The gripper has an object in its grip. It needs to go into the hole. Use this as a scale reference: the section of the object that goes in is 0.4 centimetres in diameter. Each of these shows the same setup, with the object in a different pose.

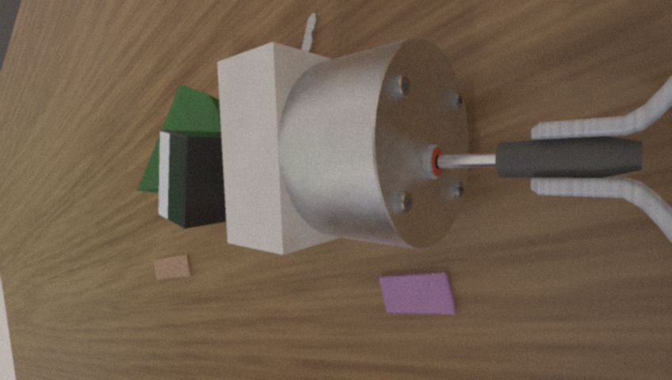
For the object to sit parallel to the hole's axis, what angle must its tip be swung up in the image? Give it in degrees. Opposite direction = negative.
0
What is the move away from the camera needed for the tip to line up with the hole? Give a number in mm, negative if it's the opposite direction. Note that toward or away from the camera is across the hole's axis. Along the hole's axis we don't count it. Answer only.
0
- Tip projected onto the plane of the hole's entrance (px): (437, 161)
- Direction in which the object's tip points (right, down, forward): [-0.77, -0.01, 0.64]

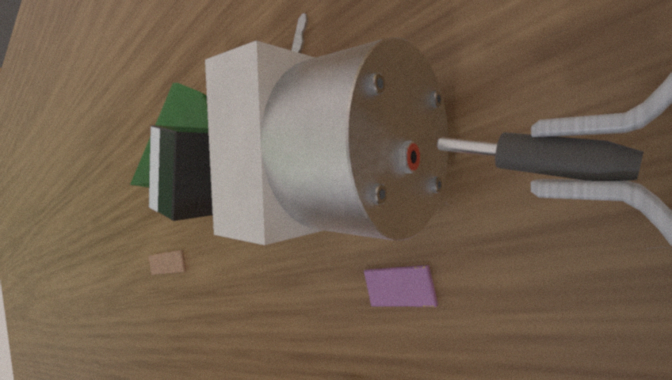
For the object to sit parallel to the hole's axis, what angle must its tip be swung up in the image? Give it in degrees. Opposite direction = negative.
-9
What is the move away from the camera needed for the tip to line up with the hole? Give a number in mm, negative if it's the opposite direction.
0
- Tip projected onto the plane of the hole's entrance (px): (414, 144)
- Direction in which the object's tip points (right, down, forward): [-0.76, -0.18, 0.62]

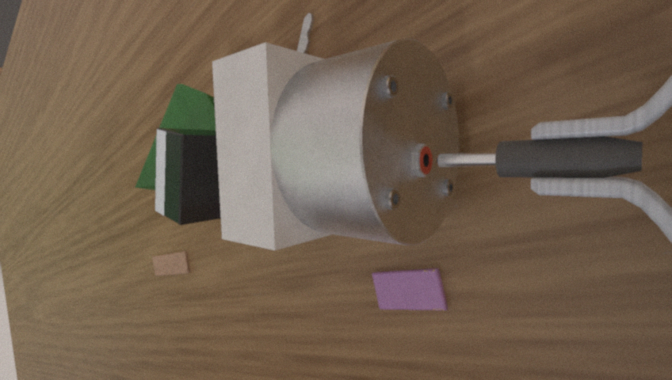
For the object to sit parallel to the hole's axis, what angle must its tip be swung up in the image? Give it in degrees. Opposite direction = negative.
0
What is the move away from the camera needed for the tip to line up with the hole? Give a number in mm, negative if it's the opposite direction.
0
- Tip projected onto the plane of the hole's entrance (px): (426, 160)
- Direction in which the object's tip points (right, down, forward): [-0.76, -0.02, 0.64]

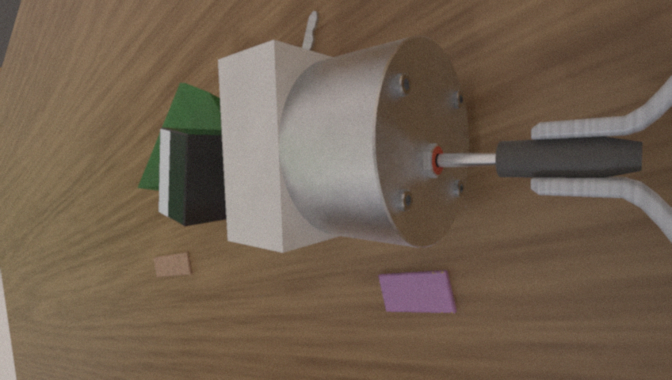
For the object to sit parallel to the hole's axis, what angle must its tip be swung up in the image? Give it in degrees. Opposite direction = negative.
0
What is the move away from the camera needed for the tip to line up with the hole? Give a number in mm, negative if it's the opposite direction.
0
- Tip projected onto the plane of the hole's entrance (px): (438, 160)
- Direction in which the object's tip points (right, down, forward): [-0.77, -0.02, 0.64]

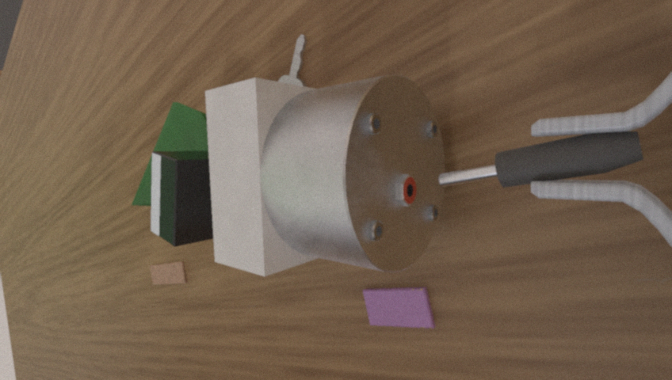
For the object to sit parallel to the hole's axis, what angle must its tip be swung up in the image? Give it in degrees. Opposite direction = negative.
10
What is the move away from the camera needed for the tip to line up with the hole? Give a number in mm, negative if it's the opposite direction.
0
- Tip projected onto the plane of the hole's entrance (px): (410, 179)
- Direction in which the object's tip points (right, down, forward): [-0.74, 0.16, 0.65]
